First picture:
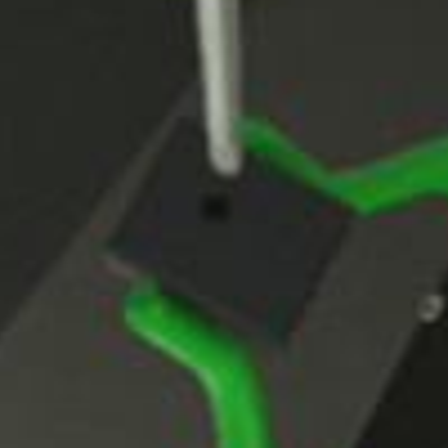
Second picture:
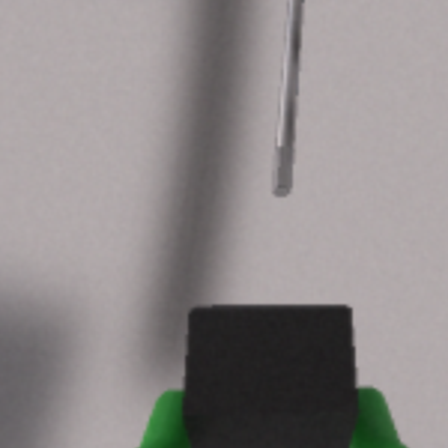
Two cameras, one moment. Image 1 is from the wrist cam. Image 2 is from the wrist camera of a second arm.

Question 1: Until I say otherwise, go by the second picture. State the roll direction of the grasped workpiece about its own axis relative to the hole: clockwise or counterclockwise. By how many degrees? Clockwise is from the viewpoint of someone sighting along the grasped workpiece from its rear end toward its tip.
Can't tell exactly from this view: somewhere between 18 degrees clockwise and 21 degrees counterclockwise. I'd look again from closer, or from another side.

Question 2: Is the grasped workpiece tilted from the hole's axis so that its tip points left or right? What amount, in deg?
left, 4 degrees

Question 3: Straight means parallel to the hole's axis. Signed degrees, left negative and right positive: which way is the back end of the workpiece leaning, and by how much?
+4°

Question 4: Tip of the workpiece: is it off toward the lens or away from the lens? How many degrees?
Toward the lens, 5°

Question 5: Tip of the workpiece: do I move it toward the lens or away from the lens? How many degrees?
Away from the lens, 5°

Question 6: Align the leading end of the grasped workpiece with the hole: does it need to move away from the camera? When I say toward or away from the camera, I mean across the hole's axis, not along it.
yes

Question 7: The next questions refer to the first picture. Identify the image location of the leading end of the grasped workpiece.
x=227, y=160

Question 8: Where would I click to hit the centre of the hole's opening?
x=216, y=206

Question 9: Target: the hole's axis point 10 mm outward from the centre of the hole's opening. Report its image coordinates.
x=216, y=191

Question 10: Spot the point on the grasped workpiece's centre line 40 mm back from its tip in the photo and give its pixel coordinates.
x=219, y=35

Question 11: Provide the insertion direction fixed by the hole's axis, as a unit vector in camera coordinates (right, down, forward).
[0.00, 0.20, 0.98]

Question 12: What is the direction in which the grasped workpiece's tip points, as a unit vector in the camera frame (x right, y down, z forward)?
[0.04, 0.30, 0.95]

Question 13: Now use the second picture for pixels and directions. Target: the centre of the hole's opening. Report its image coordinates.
x=281, y=349

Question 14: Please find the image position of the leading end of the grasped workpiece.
x=281, y=192

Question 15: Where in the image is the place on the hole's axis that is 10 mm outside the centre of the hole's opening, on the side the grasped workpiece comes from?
x=281, y=293

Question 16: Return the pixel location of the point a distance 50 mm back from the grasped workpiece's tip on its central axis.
x=294, y=21

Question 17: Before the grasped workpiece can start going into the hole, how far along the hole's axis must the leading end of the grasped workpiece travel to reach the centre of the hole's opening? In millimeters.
29.9 mm

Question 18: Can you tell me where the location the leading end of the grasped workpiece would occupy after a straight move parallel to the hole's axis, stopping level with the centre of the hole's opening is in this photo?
x=282, y=346

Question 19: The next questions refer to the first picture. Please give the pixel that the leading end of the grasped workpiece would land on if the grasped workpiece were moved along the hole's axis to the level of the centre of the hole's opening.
x=223, y=208

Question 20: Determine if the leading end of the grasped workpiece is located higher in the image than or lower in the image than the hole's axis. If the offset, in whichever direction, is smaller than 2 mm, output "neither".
neither
